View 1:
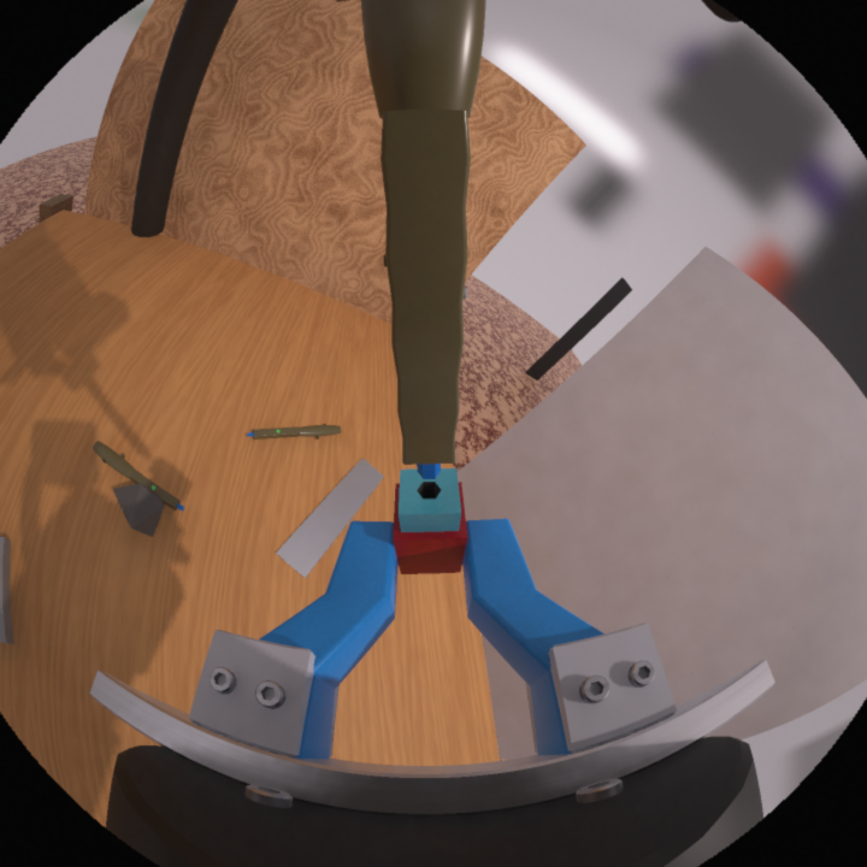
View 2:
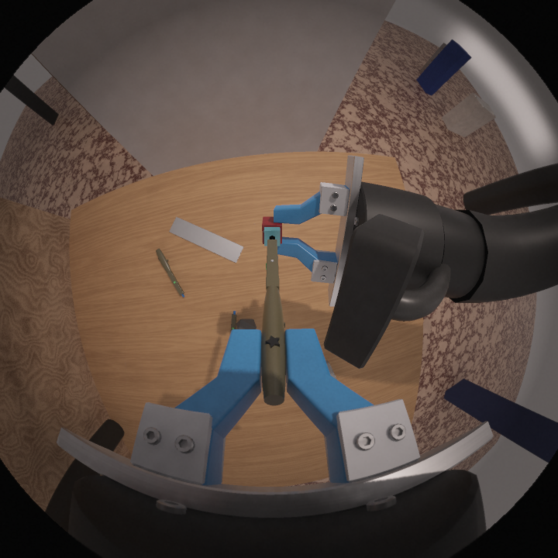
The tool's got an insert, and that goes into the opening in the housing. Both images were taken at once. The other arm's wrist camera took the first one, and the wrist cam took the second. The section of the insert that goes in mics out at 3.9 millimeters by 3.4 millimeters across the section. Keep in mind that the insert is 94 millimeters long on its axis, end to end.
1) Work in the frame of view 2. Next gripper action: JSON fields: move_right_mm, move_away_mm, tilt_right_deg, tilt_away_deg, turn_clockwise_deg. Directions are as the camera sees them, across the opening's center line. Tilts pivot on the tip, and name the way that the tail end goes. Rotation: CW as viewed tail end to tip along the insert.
{"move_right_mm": 0.0, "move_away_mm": 0.0, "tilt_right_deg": 0, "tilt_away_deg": 0, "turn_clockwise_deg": 0}
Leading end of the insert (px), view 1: (428, 471)
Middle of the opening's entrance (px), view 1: (429, 490)
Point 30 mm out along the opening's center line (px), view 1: (427, 332)
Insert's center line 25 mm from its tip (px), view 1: (427, 330)
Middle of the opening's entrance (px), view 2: (272, 238)
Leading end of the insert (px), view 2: (272, 241)
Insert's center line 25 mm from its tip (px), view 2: (272, 263)
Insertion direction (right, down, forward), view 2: [-0.02, -0.57, 0.82]
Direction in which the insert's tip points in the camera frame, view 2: [-0.02, -0.57, 0.82]
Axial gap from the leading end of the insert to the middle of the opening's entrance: 5 mm
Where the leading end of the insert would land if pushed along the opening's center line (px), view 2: (272, 238)
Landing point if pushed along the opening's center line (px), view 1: (429, 490)
